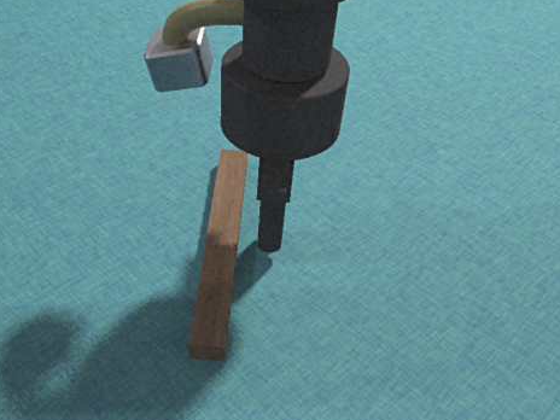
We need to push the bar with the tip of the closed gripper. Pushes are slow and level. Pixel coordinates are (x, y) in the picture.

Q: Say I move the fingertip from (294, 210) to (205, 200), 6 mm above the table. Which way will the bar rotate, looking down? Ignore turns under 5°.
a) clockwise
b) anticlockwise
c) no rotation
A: b
